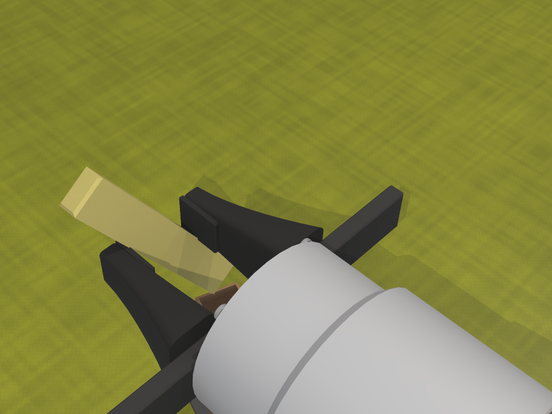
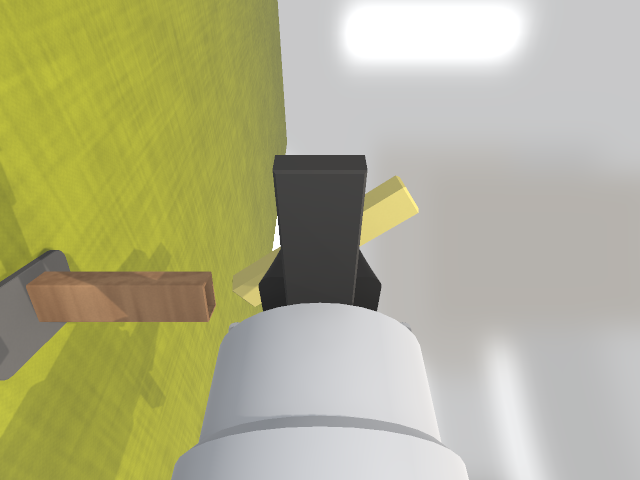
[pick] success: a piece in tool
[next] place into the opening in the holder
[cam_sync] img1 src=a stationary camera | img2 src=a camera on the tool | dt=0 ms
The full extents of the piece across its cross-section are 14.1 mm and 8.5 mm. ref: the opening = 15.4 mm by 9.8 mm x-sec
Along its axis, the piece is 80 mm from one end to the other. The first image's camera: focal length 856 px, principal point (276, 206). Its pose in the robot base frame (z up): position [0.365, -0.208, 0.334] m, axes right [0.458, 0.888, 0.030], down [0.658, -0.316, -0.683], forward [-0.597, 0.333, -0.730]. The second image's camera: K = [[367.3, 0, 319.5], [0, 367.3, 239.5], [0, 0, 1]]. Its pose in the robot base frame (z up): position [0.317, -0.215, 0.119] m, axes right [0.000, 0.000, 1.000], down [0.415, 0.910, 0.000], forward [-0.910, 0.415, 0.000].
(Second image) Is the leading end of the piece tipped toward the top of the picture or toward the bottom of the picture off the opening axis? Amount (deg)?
Down, 27 degrees
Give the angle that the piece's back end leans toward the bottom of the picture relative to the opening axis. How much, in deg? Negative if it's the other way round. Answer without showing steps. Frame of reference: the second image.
-27
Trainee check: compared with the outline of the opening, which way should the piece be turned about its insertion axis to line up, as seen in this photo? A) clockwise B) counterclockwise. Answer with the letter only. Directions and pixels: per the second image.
A
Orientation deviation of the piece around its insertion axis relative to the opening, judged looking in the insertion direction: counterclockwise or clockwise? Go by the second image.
counterclockwise
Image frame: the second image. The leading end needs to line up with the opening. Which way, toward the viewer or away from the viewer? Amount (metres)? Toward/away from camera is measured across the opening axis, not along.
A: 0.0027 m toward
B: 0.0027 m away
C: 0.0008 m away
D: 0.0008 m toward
A
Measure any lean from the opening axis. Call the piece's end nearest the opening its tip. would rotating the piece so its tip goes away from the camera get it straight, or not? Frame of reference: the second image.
no
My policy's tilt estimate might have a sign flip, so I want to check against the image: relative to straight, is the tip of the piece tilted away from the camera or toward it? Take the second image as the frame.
The tip is tilted away from the camera.
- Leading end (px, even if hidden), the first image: (218, 273)
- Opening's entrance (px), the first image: (222, 300)
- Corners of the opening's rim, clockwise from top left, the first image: (198, 298), (235, 284), (246, 302), (209, 317)
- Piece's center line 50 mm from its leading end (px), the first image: (138, 226)
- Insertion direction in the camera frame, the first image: [-0.03, 0.68, 0.73]
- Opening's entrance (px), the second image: (210, 296)
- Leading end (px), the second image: (242, 292)
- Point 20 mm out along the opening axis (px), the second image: (258, 296)
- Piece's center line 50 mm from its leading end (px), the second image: (341, 233)
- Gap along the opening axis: 0.0128 m
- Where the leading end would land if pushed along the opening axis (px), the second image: (212, 292)
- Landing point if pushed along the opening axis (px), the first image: (219, 294)
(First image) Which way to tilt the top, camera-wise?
Away from the camera.
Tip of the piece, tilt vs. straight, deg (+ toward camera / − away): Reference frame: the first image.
-17°
